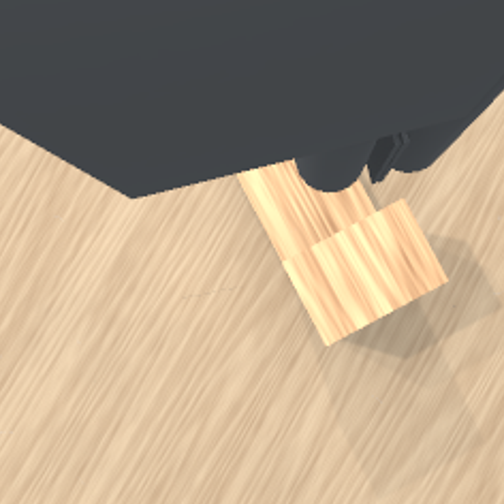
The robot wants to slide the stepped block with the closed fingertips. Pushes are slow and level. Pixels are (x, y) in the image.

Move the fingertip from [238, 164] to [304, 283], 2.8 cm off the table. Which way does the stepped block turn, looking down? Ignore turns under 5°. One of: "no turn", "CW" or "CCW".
CCW
